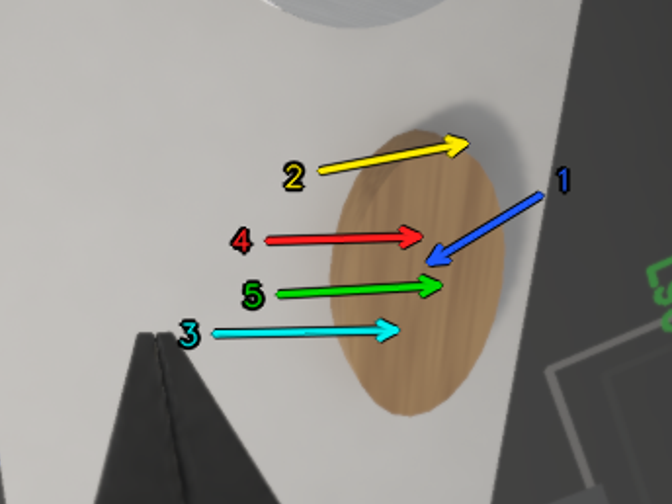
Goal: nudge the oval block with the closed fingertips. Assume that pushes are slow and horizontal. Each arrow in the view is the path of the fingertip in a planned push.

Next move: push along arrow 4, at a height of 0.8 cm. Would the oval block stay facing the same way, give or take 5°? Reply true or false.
false

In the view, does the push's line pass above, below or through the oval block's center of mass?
Above it

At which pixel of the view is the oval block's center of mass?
(412, 279)

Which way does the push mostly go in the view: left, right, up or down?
right

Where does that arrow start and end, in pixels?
From (268, 240) to (418, 236)
